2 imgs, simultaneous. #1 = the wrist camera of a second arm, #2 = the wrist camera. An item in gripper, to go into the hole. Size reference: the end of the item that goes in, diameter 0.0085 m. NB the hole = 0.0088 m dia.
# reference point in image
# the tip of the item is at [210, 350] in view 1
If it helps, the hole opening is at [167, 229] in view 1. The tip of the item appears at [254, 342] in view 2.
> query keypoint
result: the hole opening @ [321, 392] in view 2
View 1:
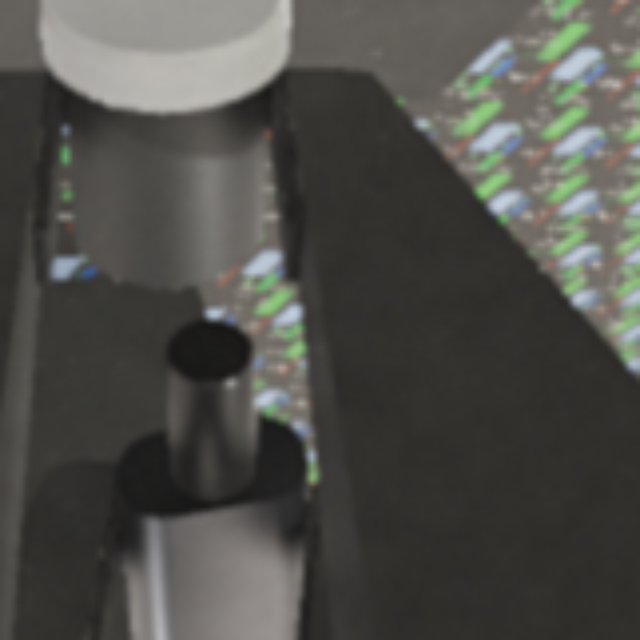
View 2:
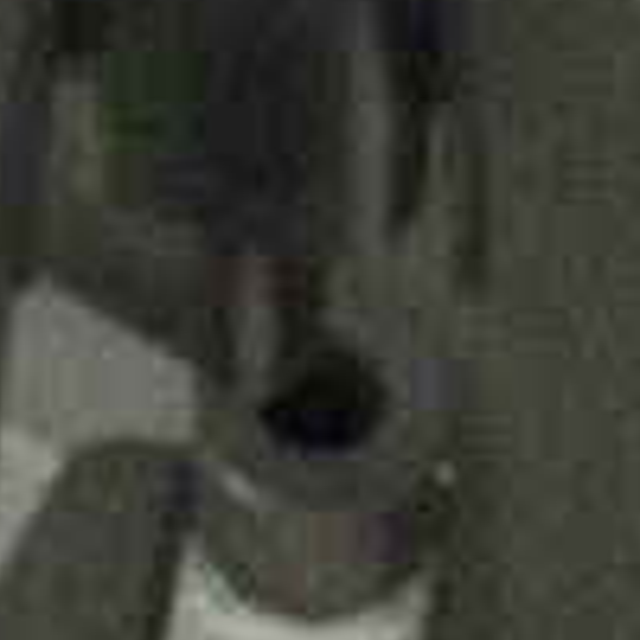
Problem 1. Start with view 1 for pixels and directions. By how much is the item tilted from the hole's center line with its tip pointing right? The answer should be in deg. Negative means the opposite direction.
-2
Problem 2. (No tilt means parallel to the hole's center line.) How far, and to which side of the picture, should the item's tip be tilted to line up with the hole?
2° to the right
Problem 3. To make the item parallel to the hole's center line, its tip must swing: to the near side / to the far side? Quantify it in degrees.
far side, 7 degrees
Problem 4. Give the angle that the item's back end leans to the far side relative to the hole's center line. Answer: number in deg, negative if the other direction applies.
7
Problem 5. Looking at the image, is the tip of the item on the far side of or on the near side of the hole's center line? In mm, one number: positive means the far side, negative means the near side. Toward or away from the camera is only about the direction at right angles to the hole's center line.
-3
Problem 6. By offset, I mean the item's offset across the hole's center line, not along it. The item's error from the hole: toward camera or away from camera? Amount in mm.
Toward camera, 3 mm.
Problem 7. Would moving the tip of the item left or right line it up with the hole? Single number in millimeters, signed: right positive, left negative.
-4
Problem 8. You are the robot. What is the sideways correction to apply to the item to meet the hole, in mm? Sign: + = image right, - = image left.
-4 mm
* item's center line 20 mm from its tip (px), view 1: [213, 479]
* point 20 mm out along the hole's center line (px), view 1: [169, 390]
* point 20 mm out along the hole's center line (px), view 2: [328, 239]
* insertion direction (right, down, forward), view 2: [-0.03, 0.54, 0.84]
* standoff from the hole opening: 12 mm
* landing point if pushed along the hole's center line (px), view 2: [255, 427]
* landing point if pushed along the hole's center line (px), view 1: [211, 250]
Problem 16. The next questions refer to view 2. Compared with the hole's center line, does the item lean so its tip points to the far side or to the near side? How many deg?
near side, 7 degrees
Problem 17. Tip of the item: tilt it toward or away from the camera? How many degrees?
Away, 7°
